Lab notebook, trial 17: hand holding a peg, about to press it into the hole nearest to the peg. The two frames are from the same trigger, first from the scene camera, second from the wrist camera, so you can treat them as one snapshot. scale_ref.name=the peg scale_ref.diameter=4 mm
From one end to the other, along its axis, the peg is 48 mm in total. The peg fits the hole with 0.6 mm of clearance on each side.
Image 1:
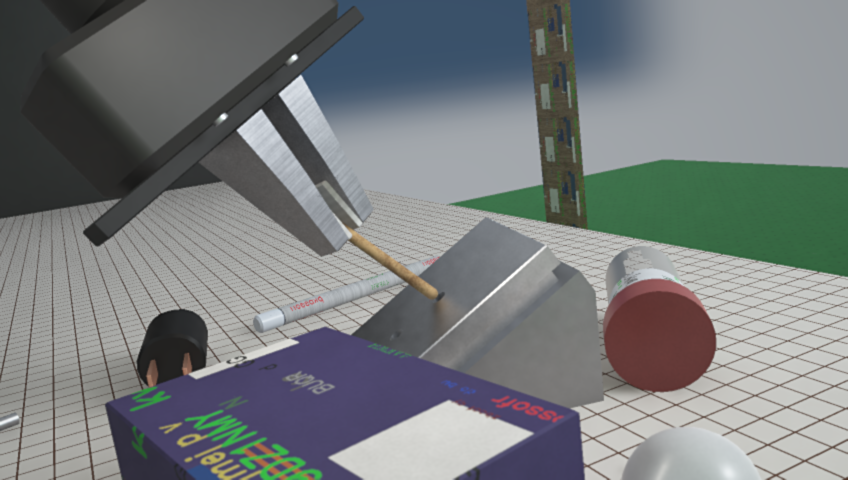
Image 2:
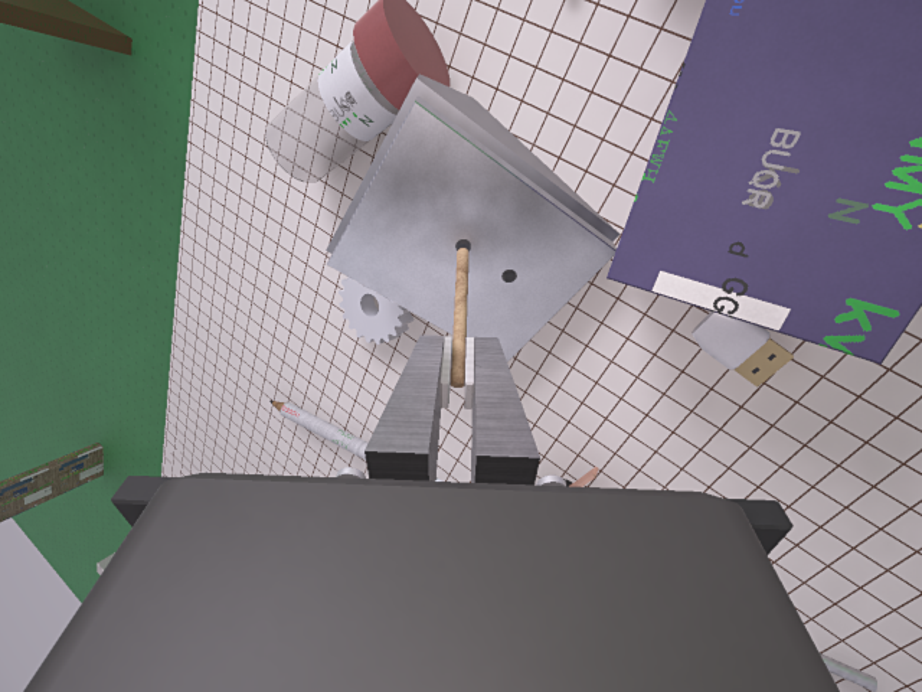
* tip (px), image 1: (436, 297)
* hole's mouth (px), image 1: (438, 297)
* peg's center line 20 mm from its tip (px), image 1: (389, 262)
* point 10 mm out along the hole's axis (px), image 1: (420, 276)
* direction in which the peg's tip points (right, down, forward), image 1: [0.81, 0.58, -0.07]
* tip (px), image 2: (463, 249)
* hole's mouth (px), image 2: (463, 246)
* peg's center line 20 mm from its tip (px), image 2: (461, 300)
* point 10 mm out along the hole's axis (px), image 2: (462, 260)
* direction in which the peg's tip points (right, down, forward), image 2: [0.04, -0.89, 0.45]
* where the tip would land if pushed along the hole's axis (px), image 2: (463, 248)
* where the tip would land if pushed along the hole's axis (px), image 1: (437, 297)

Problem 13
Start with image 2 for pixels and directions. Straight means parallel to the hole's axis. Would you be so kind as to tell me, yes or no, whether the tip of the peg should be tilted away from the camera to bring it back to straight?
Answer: Yes

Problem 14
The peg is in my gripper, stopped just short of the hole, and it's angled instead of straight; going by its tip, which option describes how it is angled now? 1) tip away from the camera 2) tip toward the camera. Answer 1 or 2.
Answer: 2

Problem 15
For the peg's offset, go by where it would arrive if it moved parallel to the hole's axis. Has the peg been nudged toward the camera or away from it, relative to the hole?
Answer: Away from it
